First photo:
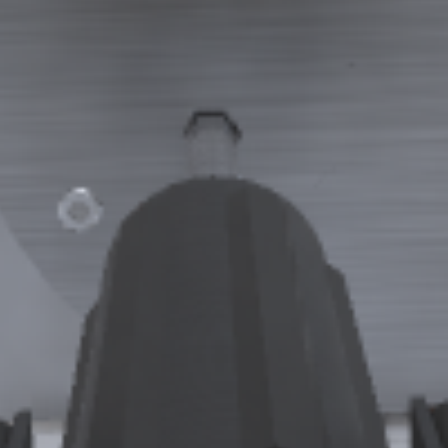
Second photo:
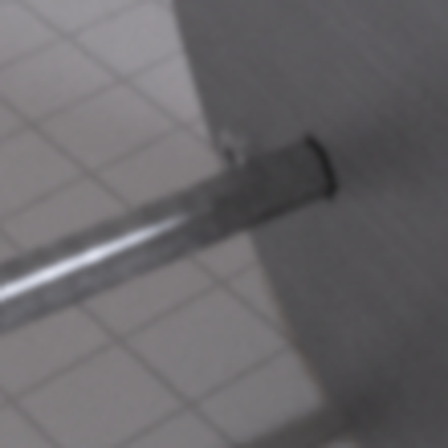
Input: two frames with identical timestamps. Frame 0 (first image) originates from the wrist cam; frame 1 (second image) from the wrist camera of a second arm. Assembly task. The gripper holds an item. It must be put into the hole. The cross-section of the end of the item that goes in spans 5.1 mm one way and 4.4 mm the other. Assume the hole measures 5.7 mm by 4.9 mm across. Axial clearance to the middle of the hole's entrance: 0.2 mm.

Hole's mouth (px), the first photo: (211, 135)
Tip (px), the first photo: (210, 136)
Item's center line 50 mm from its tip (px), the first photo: (214, 251)
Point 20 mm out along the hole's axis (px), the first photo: (213, 175)
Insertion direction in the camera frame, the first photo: [0.00, -0.10, 0.99]
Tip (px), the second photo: (316, 167)
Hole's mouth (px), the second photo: (318, 166)
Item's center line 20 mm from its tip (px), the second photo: (86, 263)
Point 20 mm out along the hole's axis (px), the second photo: (88, 262)
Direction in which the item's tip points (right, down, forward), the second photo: [0.86, -0.35, 0.38]
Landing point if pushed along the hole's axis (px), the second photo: (317, 166)
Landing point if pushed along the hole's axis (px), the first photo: (210, 136)

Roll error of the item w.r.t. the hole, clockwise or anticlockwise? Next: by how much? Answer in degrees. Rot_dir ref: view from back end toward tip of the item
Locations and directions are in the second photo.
0°

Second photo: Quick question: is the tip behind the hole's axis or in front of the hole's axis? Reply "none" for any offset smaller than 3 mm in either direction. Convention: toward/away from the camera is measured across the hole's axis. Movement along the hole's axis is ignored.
none

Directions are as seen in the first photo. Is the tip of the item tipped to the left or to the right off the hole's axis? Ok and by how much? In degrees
0°
